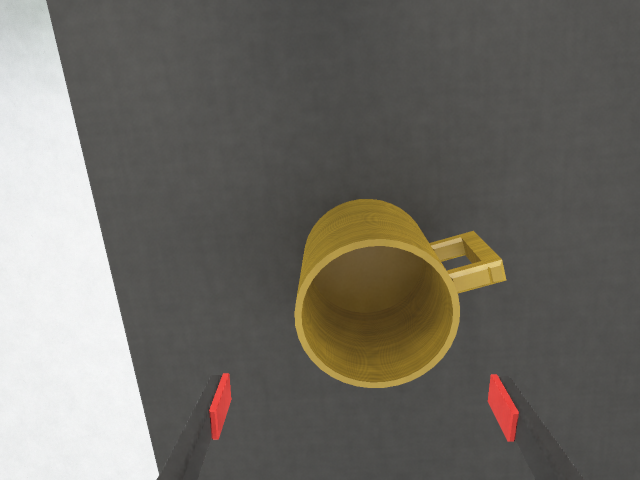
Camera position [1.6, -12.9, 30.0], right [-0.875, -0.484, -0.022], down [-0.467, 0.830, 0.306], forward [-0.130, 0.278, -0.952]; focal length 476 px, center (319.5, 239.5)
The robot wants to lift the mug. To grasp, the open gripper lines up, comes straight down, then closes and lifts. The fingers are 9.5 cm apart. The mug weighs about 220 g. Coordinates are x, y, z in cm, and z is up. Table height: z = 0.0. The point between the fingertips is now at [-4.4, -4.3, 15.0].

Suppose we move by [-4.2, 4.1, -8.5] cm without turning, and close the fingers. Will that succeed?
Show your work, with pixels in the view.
Open fingertips: [294, 381] and [460, 382]
Their height above the table: 6.5 cm
Way in: clear.
Between the pads: nothing. They close 0.4 cm to the side of it.
Answer: No.

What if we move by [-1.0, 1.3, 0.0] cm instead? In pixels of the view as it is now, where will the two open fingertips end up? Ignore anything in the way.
[240, 422] and [491, 424]

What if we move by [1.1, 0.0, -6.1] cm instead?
[235, 301] and [429, 301]

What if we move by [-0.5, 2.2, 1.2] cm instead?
[209, 456] and [474, 458]

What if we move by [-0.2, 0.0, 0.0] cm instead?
[235, 388] and [493, 389]

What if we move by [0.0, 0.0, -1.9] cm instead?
[240, 357] and [473, 358]

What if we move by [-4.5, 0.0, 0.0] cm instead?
[336, 436] and [588, 438]

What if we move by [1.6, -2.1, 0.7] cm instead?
[211, 331] and [492, 331]

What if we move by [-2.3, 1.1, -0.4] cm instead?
[273, 425] and [517, 427]
